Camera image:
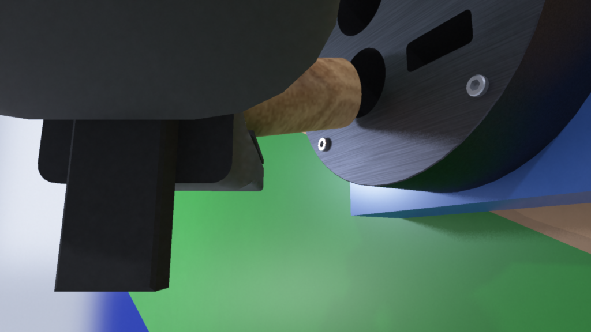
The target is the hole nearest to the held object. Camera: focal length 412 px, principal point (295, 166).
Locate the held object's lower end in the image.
(338, 93)
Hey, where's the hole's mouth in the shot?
(361, 83)
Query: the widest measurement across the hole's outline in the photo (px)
72 px
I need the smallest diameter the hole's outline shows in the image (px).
41 px
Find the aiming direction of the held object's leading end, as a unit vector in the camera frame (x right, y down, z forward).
[0.85, -0.13, 0.52]
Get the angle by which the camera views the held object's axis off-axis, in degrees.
52°
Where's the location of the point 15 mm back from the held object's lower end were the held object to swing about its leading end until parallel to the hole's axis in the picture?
(306, 86)
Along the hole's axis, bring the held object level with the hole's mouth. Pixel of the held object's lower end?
(356, 97)
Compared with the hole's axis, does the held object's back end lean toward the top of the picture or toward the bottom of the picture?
down
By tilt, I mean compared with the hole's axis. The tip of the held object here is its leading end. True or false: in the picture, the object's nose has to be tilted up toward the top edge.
False
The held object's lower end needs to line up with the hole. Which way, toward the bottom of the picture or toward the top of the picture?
up
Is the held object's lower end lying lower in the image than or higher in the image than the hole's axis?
lower
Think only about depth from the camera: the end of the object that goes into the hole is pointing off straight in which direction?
Away from the camera
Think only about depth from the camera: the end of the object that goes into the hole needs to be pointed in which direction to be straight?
Toward the camera
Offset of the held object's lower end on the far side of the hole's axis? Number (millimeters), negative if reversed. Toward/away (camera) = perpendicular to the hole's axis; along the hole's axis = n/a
0.7
